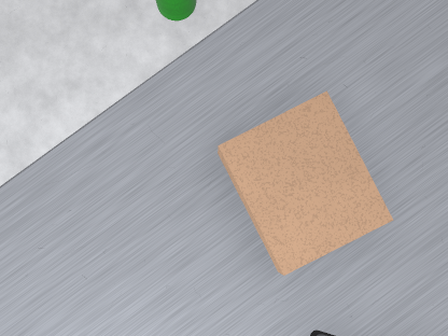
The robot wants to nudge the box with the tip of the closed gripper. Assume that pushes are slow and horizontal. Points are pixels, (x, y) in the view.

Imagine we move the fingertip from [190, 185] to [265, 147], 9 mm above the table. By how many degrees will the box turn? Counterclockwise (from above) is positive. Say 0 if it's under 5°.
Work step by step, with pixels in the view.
In the view, it goes mostly right.
The center of mass is at [301, 185].
The push's line passes above the center of mass.
Pushing right, above the center of mass, turns it clockwise.
Answer: -26
